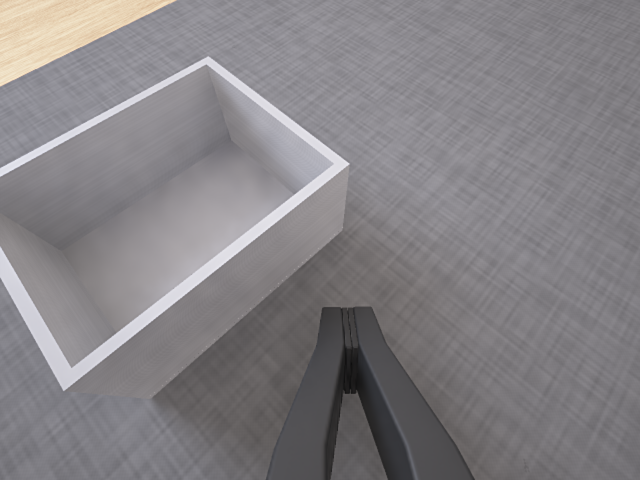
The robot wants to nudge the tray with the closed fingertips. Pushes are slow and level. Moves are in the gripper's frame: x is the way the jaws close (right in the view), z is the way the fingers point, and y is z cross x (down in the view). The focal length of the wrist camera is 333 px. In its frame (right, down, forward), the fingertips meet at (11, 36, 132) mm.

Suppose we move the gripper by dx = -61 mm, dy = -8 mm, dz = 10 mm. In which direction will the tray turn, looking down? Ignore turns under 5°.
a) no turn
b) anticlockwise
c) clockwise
c

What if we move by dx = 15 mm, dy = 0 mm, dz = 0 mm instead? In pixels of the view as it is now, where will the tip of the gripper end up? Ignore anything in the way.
(385, 329)

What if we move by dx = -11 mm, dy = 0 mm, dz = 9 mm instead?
(318, 315)
